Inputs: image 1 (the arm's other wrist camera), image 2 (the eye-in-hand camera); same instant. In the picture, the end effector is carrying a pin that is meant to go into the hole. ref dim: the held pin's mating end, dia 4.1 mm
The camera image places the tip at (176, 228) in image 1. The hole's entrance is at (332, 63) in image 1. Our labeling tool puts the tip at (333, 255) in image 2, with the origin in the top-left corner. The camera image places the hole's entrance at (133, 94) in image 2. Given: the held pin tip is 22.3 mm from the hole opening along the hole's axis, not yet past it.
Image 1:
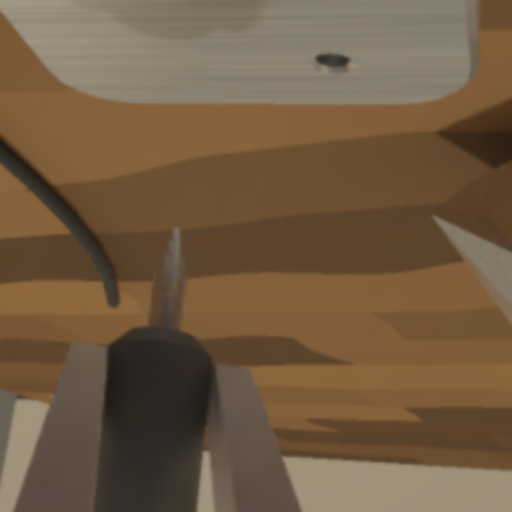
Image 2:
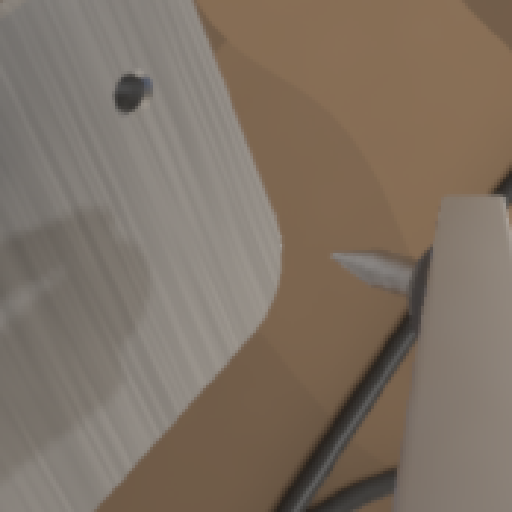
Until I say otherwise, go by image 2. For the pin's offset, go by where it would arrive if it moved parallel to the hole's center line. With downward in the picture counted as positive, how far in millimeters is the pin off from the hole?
+11.5 mm

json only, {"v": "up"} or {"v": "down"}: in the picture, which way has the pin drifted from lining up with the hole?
{"v": "down"}

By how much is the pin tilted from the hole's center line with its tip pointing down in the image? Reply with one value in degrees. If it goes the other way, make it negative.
-1

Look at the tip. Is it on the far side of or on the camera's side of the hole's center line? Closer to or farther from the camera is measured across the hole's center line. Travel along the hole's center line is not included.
far side

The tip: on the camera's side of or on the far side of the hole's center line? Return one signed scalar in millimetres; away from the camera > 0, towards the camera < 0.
13.2
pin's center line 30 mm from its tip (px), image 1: (144, 483)
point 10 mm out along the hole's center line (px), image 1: (326, 137)
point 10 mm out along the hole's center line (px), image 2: (198, 108)
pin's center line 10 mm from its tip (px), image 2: (406, 276)
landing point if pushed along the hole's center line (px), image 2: (186, 213)
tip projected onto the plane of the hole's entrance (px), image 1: (198, 65)

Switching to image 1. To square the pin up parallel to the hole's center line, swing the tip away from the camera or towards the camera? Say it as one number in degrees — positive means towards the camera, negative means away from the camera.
2

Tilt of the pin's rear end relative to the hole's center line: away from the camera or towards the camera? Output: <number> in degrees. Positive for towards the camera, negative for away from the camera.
2
